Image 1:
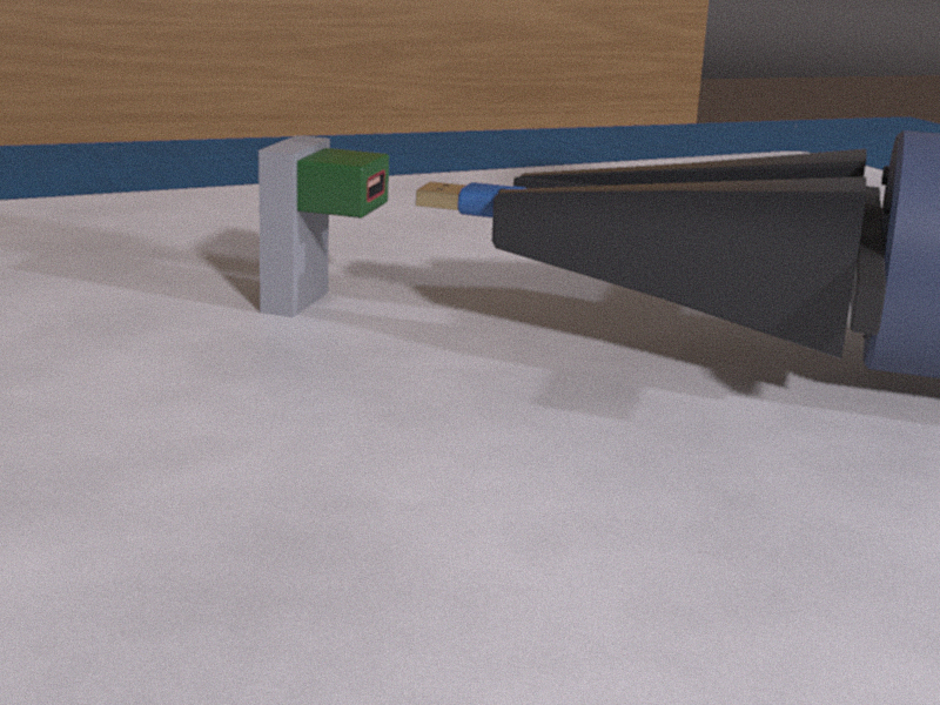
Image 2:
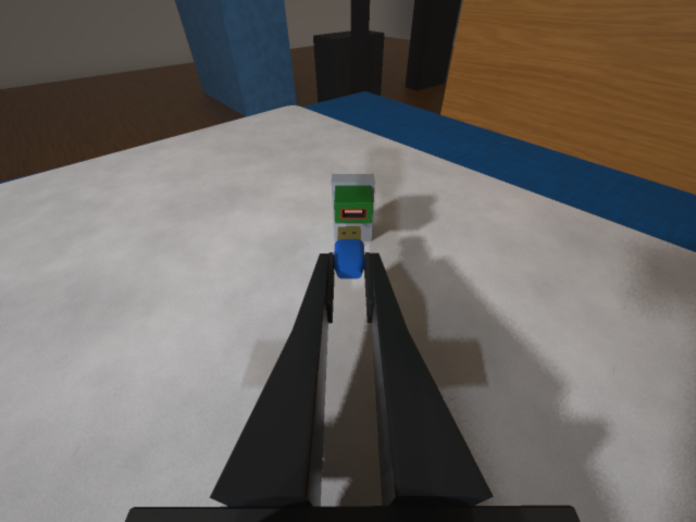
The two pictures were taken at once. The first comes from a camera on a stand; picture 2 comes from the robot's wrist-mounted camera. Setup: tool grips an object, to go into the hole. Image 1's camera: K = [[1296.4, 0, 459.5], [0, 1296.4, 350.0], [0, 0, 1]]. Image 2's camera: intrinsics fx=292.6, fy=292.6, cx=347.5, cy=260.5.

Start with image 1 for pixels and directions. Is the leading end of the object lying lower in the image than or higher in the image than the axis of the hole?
Lower
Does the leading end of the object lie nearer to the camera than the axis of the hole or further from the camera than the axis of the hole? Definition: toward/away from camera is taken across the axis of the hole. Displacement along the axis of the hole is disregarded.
Nearer
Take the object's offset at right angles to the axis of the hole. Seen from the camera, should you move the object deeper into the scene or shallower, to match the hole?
Deeper
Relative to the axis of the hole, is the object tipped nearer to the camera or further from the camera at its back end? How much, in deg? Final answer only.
0 degrees
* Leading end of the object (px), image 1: (422, 193)
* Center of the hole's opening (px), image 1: (376, 185)
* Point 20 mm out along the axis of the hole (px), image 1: (445, 193)
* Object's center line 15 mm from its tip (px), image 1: (475, 199)
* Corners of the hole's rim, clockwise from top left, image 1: (368, 181), (383, 172), (383, 190), (367, 199)
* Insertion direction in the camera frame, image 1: [-0.96, -0.13, 0.25]
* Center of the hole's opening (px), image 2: (353, 213)
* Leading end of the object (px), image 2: (349, 229)
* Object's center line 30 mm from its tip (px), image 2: (349, 270)
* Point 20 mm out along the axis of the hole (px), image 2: (354, 236)
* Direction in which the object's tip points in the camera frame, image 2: [0.00, -0.70, 0.72]
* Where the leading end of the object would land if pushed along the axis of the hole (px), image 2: (349, 213)
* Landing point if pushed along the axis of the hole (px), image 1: (372, 188)
